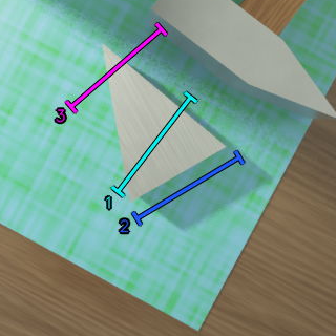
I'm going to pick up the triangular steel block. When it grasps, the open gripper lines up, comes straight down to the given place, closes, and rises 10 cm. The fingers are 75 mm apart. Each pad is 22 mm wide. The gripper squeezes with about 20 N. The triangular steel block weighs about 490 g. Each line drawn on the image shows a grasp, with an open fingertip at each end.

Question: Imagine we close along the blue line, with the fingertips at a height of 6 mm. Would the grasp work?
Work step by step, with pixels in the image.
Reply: Open fingertips: [137, 218] and [239, 157]
Way in: clear.
Between the pads: nothing. They close 3 mm to the side of it.
Answer: No.
